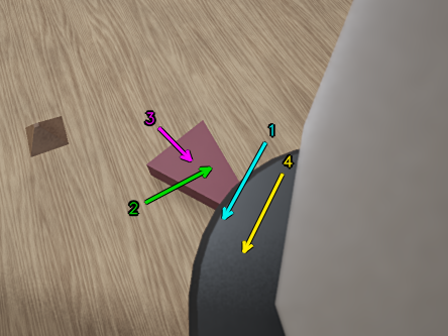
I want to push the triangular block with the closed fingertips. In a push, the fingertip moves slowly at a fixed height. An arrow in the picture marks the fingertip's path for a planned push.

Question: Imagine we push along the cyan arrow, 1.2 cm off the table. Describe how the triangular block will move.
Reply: It slides, and turns clockwise by about 30° (seen from above).

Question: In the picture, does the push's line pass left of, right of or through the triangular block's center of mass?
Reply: Right of it

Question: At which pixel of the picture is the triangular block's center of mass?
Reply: (203, 173)

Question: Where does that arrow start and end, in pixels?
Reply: From (265, 143) to (224, 217)
